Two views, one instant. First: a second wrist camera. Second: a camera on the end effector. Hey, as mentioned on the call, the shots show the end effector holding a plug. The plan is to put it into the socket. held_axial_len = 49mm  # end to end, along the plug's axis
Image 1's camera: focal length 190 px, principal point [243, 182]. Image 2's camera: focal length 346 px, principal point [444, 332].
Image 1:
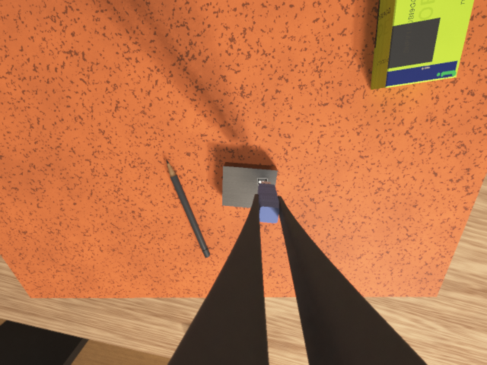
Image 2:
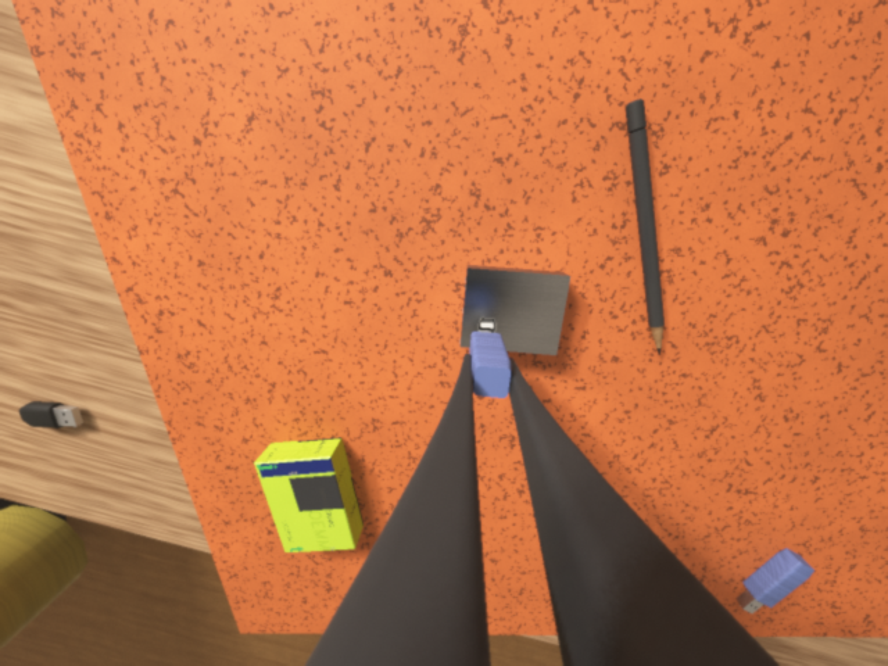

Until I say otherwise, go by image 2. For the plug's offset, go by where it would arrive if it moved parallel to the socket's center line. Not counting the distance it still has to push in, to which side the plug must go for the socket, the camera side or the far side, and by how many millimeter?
To the camera side, 1.7 mm.

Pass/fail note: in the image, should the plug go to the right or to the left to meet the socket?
To the right
